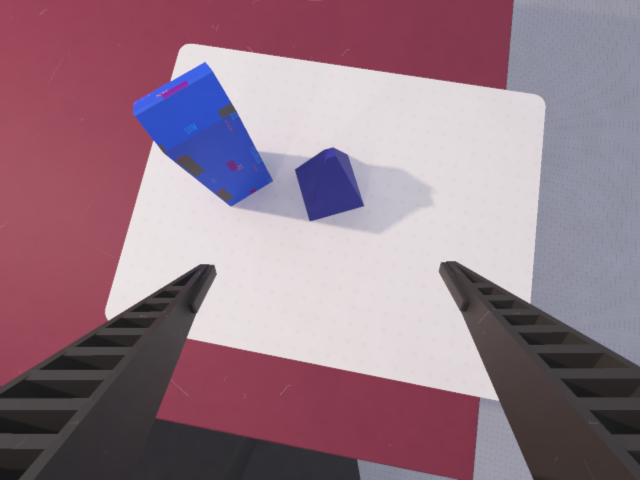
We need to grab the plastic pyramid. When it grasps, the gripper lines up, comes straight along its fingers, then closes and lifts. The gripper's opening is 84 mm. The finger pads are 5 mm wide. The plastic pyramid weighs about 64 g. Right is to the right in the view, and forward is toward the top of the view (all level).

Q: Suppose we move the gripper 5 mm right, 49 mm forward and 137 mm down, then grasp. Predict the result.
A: The fingers miss it, and close on air.
